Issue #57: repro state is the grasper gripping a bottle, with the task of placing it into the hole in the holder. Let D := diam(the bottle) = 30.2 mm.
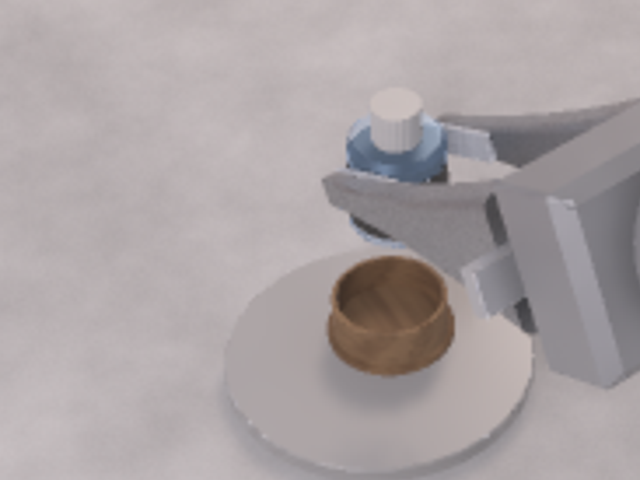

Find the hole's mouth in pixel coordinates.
(389, 294)
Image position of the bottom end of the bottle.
(398, 218)
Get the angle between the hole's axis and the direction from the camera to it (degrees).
46°
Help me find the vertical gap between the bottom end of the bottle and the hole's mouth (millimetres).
38.3 mm
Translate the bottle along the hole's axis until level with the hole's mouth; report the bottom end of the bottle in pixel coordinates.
(403, 309)
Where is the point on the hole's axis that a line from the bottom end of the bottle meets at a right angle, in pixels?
(384, 204)
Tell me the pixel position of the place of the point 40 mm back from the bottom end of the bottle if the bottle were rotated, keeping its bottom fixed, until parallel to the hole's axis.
(393, 116)
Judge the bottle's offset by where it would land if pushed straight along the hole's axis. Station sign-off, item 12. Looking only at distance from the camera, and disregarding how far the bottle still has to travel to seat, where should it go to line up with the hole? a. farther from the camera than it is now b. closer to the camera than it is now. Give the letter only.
a
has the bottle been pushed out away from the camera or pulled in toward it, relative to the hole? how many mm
pulled in toward the camera, 6.8 mm
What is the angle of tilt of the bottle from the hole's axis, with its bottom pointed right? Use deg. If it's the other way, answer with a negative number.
-1
